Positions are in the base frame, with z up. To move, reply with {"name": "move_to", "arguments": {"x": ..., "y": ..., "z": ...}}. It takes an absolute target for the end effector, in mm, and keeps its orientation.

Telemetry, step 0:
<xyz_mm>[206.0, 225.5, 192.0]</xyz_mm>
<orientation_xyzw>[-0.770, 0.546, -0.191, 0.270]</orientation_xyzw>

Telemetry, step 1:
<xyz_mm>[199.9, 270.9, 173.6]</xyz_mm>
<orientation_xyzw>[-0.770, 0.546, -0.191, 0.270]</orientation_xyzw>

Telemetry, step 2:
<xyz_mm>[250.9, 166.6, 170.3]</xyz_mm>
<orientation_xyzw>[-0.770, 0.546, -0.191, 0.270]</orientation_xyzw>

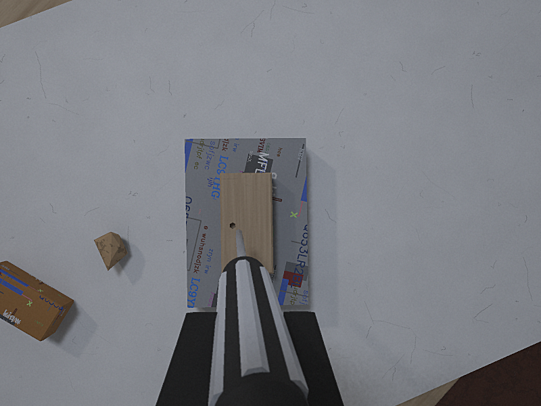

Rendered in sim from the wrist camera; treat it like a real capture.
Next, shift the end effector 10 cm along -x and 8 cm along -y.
{"name": "move_to", "arguments": {"x": 150.9, "y": 86.6, "z": 170.3}}
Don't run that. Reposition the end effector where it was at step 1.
{"name": "move_to", "arguments": {"x": 199.9, "y": 270.9, "z": 173.6}}
